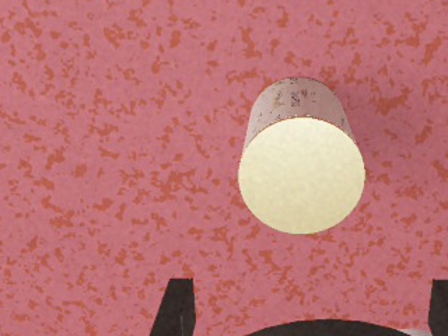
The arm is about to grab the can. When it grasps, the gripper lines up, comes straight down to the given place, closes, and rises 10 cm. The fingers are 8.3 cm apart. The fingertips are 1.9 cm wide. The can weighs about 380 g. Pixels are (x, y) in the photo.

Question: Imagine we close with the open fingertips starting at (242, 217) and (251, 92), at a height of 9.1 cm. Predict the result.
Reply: It slips out as the fingers close.
